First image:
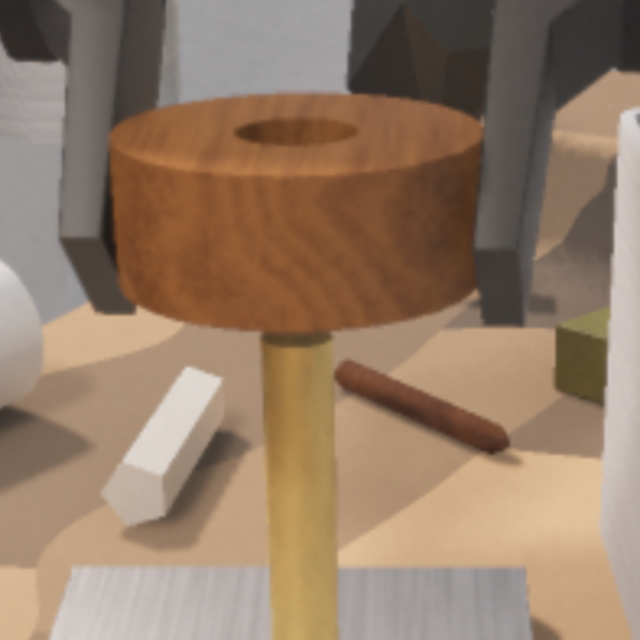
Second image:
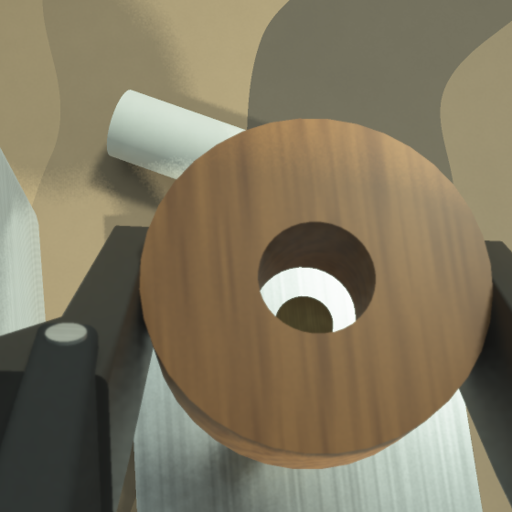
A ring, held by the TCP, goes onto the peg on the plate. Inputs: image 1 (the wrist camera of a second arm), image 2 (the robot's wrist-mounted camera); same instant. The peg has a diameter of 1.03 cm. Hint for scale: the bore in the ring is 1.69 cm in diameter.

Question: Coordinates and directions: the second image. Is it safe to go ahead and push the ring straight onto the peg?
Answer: Yes. It's lined up and straight, so push it straight on.
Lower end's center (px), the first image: x=300, y=279
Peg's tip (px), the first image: x=296, y=336
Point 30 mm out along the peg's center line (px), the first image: x=290, y=114
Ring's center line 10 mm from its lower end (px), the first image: x=298, y=206
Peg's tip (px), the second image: x=304, y=323
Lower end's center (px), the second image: x=304, y=315
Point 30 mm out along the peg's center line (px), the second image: x=323, y=264
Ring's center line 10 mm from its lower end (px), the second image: x=310, y=297
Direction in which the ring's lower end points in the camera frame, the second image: [-0.03, 0.27, 0.96]
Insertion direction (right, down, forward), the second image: [-0.03, 0.28, 0.96]
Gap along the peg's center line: 7.8 mm
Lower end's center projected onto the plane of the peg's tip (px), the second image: x=300, y=328
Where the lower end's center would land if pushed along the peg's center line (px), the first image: x=302, y=334

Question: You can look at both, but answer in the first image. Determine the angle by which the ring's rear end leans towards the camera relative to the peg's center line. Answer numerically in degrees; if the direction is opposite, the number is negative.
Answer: -0.4
